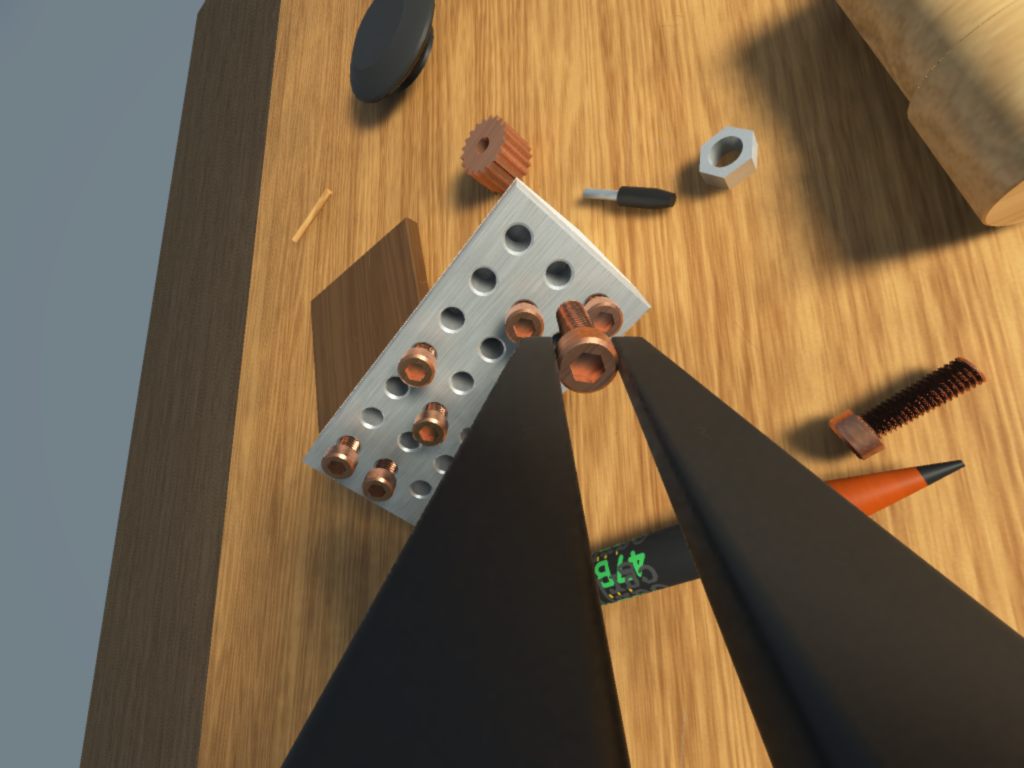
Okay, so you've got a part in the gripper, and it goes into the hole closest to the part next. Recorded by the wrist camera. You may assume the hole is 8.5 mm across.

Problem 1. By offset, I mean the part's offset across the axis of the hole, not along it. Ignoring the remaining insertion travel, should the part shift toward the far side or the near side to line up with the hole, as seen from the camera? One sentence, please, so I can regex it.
It should shift toward the near side.

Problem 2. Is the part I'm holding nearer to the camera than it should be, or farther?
It's farther than it should be.
